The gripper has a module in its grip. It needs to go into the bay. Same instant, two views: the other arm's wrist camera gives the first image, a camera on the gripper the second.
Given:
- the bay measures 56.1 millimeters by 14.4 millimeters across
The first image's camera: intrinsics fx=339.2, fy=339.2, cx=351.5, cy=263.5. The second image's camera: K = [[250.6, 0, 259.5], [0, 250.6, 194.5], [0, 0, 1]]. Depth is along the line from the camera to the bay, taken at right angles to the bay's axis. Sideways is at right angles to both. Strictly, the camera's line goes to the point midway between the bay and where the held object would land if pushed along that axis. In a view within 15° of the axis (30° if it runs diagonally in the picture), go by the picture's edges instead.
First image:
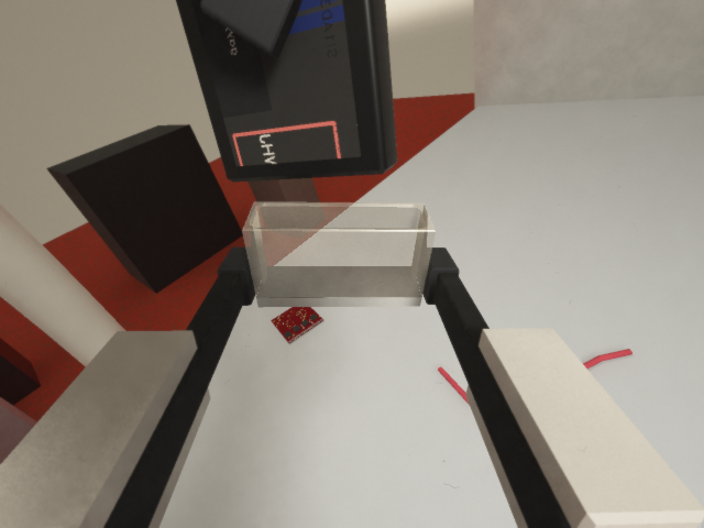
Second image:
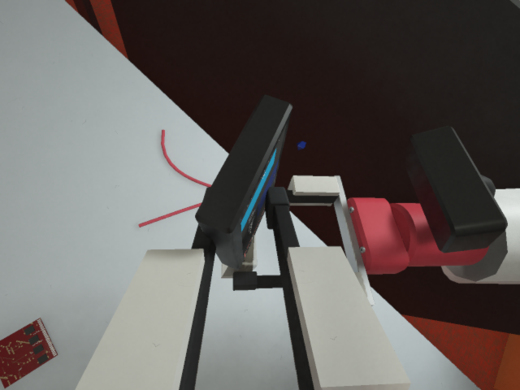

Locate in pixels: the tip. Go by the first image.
(307, 174)

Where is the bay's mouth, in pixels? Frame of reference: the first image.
(339, 215)

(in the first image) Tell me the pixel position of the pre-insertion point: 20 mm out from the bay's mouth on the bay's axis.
(339, 156)

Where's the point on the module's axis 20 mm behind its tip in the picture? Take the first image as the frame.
(294, 102)

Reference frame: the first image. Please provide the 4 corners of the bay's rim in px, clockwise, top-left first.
(258, 204), (419, 205), (428, 227), (250, 226)

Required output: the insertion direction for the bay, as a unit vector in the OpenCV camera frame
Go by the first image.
[-0.02, 0.78, 0.62]

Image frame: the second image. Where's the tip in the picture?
(247, 226)

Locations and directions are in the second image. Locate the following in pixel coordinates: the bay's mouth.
(242, 222)

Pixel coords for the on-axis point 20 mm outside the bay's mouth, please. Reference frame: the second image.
(249, 208)

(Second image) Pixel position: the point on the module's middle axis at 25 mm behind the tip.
(248, 213)

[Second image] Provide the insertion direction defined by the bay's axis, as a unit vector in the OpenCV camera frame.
[-0.27, 0.52, 0.81]

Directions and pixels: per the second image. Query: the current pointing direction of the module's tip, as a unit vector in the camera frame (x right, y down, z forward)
[-0.05, 0.40, 0.91]

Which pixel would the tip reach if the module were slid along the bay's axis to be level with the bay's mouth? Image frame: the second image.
(243, 235)

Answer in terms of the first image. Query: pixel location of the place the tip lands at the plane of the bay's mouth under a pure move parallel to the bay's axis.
(310, 215)

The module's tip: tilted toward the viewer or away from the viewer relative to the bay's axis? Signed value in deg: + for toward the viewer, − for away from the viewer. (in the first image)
14

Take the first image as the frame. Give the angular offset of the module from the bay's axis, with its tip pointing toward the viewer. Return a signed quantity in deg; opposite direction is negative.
14

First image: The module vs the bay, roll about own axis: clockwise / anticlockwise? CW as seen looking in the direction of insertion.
Clockwise

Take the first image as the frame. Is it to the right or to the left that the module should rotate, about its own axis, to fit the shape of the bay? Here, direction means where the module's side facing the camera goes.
Right

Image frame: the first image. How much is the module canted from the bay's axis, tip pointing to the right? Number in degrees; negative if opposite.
8

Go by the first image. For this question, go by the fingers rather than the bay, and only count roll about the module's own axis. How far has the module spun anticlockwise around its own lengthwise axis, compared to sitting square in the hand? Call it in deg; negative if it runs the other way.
-24

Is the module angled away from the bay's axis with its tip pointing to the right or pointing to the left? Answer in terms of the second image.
Right

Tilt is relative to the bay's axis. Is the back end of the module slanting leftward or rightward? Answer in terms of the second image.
It slants leftward.
